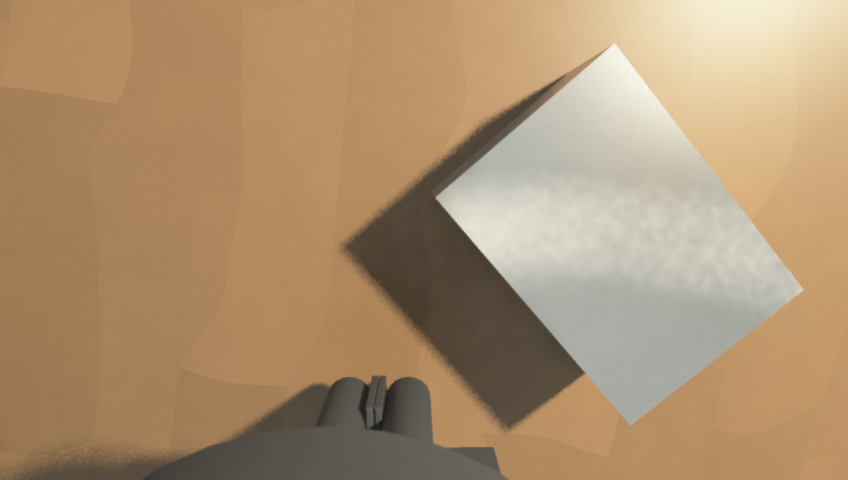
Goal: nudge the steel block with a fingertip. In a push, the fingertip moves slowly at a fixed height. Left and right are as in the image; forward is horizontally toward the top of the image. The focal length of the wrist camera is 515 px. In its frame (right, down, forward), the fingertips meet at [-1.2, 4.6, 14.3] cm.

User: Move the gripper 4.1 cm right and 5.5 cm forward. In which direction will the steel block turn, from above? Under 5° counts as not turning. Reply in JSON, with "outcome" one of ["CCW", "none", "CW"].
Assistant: {"outcome": "CW"}

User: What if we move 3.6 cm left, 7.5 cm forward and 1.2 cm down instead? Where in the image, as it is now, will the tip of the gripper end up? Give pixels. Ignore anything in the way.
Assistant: [250, 131]

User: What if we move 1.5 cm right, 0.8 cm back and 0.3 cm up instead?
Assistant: [433, 437]
